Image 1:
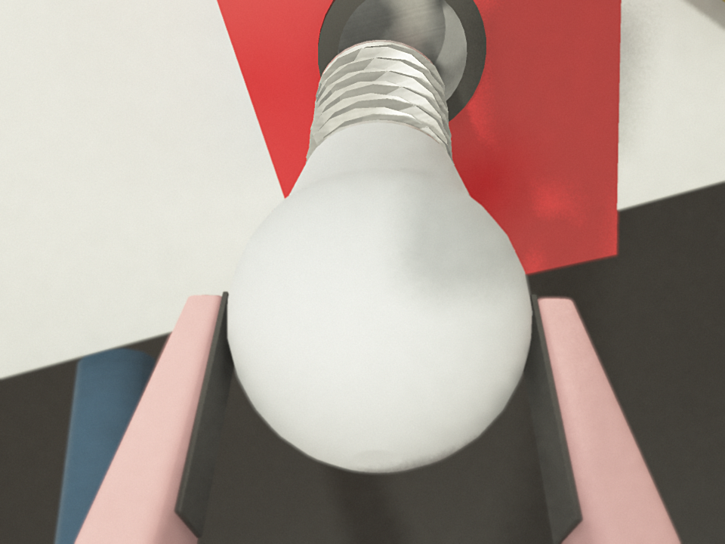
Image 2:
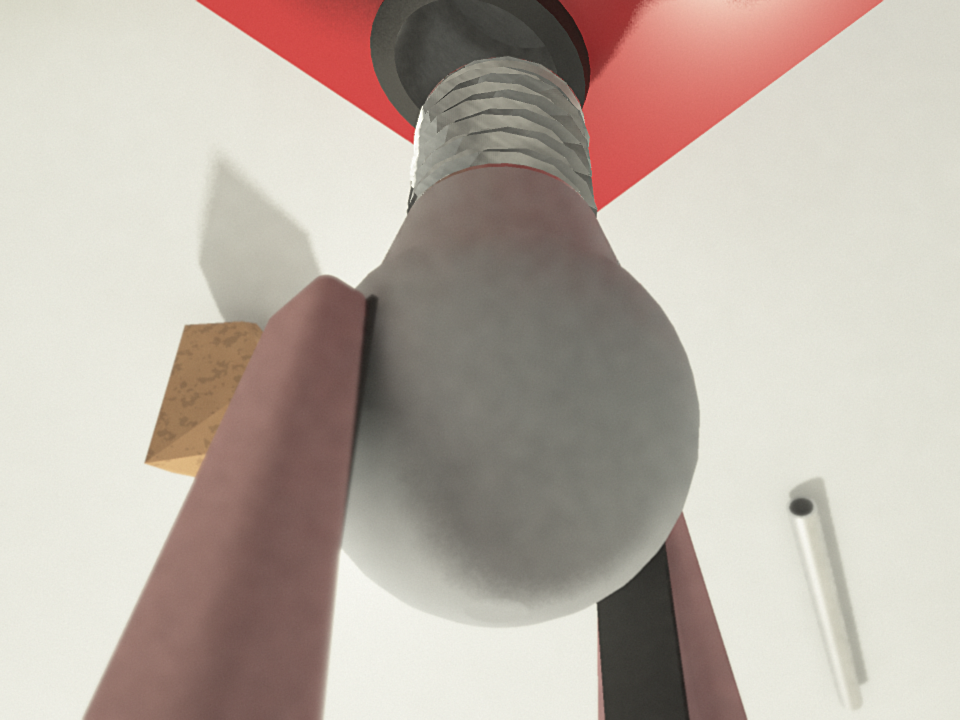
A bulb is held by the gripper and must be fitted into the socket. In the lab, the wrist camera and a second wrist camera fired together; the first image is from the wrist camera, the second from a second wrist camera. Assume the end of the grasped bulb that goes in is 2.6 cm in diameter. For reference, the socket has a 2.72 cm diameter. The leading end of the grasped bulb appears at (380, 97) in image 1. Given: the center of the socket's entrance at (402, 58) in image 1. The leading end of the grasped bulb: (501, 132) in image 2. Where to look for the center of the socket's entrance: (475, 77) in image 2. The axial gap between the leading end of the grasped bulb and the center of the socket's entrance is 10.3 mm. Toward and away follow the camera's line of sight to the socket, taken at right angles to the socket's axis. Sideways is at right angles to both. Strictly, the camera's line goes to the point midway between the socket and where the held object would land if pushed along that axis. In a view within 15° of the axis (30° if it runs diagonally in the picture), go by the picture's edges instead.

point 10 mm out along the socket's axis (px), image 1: (408, 70)
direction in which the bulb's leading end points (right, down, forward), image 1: [0.02, -0.77, 0.63]
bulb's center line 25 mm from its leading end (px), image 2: (500, 244)
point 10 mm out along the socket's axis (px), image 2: (456, 120)
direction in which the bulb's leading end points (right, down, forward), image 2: [0.02, -0.77, 0.63]
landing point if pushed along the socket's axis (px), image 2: (519, 87)
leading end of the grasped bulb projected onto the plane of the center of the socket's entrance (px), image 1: (376, 82)

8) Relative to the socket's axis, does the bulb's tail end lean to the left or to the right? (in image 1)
left

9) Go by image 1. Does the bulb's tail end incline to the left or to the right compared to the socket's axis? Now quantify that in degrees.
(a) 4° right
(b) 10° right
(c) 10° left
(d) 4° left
c

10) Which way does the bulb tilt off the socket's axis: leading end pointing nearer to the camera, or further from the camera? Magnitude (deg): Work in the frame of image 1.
15° nearer

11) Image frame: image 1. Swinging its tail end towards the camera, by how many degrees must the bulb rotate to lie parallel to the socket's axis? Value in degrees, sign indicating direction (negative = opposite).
15

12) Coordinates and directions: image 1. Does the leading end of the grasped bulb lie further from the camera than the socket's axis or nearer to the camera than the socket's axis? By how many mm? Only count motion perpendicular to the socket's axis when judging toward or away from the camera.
2.7 mm further

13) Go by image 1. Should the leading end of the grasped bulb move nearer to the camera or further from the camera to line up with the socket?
nearer
